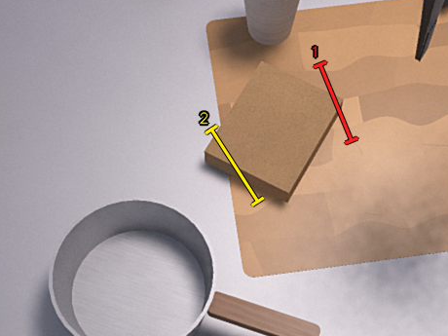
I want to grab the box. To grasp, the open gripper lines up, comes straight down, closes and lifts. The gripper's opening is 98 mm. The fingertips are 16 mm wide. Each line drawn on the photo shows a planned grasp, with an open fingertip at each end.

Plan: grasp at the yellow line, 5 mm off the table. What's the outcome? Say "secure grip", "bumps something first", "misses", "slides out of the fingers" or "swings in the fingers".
slides out of the fingers
